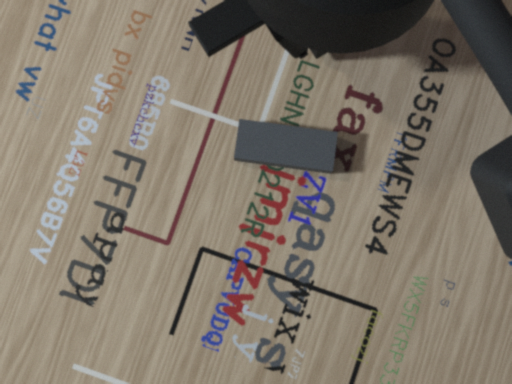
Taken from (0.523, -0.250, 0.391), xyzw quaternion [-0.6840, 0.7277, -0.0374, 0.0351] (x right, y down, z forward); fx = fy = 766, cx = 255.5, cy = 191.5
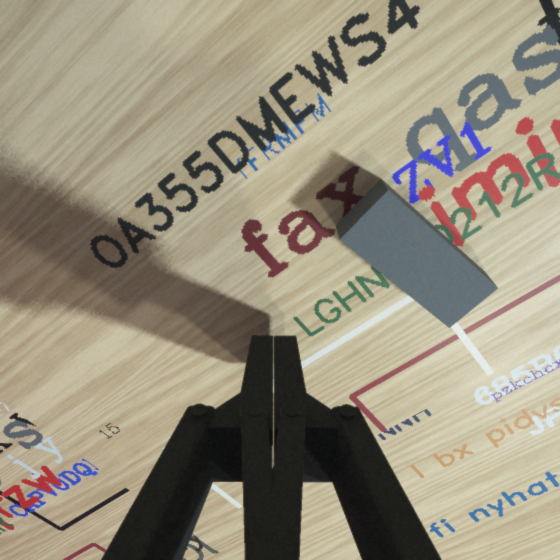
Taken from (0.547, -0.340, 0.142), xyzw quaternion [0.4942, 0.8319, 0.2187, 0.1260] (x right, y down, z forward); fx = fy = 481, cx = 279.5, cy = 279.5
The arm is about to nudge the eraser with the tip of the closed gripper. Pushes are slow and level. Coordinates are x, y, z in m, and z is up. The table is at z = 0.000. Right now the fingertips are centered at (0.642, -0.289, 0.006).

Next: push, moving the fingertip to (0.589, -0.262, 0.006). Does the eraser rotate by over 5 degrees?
Yes
